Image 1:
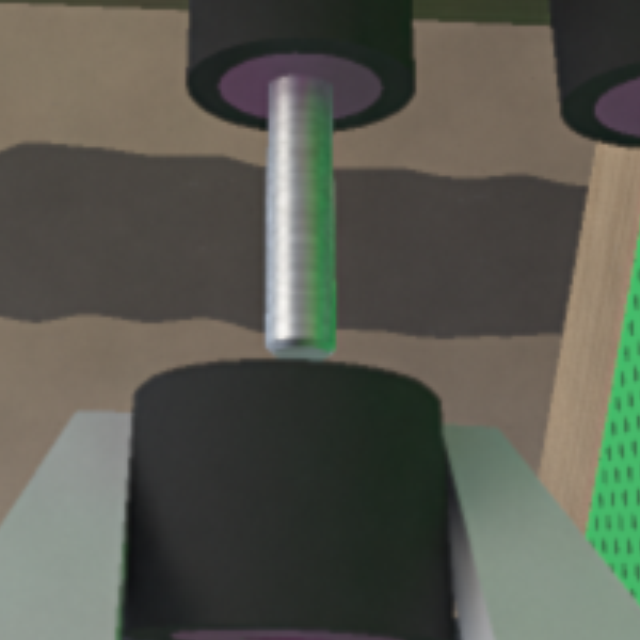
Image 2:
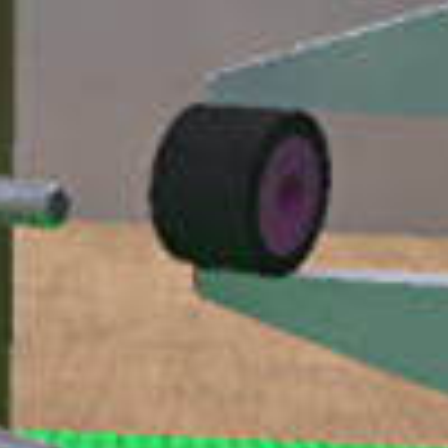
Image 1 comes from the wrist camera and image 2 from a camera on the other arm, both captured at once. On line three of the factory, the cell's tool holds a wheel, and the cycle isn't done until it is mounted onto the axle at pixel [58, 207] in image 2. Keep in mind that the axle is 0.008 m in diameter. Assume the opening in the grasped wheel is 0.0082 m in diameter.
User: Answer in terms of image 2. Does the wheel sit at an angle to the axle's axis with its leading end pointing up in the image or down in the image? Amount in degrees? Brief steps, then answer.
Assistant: Leading end at [193, 184]
20 mm back along its center line: [286, 195]
If it were straight, that would be at [286, 194]
The difference has a component of 1.3 px down in the image
At about 5.88 px/mm, that's 1.3 / 5.88 = 0.2 mm
Its back end leans asin(0.2 / 20) = 1° that way, so its leading end points up in the image
So: 1 degree up

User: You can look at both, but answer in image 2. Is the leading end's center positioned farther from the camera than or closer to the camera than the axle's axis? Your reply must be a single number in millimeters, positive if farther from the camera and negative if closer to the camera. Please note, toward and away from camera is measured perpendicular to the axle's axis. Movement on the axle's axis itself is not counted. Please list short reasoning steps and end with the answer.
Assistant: Image 2: leading end at [193, 184], axle at [58, 207]
Image 1: leading end at [285, 393], axle at [301, 354]
Let g be the gap along the axis, d the offset away from image 2's camera, and s the offset downward in image 2
s ≈ -7.0 mm
In image 2 it looks 24.3 mm out along the axis: 0.77 g + 0.64 d + 0.01 s = 24.3
In image 1 it looks 3.6 mm out along the axis: 0.97 g - 0.24 d + 0.05 s = 3.6
Solving: g = 10.4 mm, d = 25.6 mm
So: 25.6
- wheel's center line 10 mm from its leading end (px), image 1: [286, 507]
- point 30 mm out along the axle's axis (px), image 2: [200, 227]
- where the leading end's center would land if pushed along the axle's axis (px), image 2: [147, 178]
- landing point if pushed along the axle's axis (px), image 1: [286, 283]

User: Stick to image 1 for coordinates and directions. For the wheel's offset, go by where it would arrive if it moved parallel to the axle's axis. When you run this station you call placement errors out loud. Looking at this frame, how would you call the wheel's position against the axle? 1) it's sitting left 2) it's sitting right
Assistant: 1

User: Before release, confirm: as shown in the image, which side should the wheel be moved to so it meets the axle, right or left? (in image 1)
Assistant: Right
